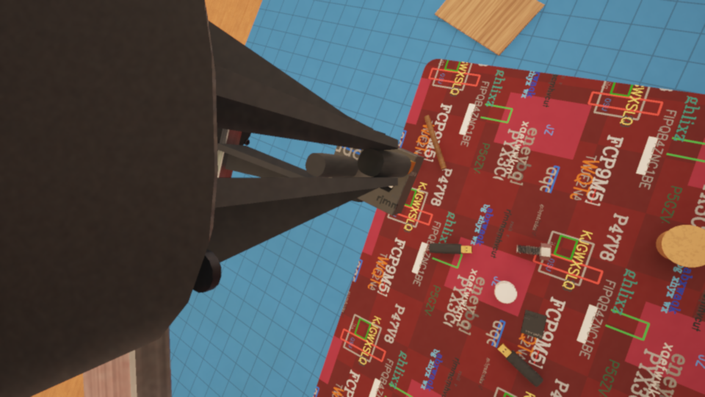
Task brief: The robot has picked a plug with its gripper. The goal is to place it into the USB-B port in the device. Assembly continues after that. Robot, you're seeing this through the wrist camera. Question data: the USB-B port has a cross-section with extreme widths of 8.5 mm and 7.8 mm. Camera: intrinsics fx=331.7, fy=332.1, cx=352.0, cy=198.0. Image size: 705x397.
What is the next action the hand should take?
Move the plug 10.0 mm down in the image and 11.3 mm away from the camera. Then guide it straight in.
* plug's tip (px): [406, 166]
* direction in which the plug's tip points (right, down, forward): [0.45, -0.06, 0.89]
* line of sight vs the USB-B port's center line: 21 degrees
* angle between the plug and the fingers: 0 degrees
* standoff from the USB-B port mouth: 0.4 mm
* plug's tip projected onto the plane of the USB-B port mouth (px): [406, 166]
